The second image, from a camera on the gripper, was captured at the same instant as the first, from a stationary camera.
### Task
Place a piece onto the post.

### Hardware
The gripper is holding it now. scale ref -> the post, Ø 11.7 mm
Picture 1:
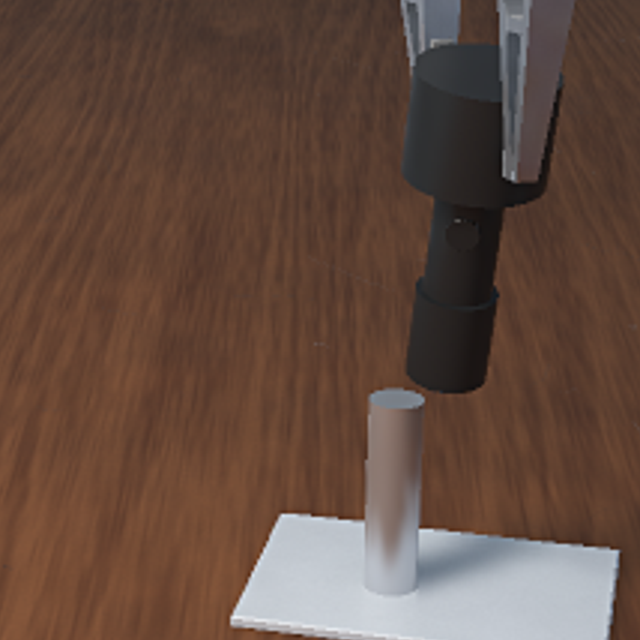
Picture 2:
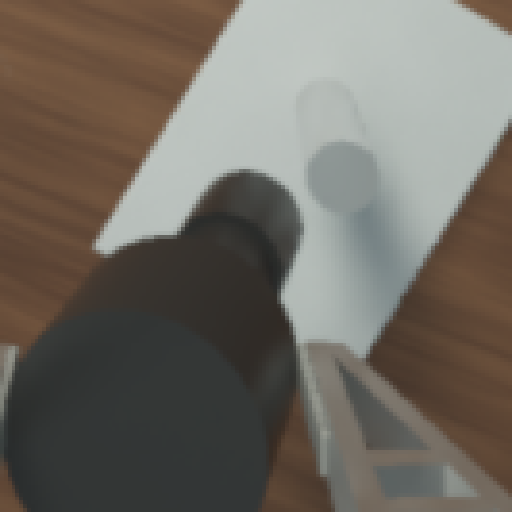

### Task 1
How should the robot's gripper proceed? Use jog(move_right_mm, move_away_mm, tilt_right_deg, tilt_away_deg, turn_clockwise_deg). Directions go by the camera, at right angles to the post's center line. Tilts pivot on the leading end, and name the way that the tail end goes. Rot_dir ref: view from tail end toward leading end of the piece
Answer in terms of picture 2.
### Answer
jog(15.3, -2.2, 11, 1, 0)
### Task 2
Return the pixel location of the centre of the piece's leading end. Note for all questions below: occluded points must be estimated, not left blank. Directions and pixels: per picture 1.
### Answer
(445, 373)
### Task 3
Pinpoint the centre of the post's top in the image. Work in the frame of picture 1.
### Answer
(396, 399)
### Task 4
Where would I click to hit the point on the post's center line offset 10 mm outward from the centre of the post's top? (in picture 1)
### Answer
(398, 354)
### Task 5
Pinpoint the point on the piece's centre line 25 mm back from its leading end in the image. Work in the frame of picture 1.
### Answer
(460, 266)
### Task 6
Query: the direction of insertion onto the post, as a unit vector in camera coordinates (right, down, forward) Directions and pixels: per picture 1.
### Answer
[0.02, 0.95, 0.31]
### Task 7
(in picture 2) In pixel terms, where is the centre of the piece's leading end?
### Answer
(249, 223)
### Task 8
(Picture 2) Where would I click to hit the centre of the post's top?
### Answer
(342, 177)
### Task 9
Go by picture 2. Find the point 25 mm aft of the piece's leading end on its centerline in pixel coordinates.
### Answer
(215, 287)
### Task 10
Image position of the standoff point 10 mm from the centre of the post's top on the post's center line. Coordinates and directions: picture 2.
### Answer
(347, 197)
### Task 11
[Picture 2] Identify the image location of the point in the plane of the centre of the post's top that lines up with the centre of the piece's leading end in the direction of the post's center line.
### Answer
(248, 200)
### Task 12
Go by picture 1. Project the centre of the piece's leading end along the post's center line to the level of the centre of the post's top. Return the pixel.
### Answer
(443, 422)
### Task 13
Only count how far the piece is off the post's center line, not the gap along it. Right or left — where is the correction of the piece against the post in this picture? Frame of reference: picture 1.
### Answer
Left
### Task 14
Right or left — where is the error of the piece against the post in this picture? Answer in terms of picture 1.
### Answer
Right
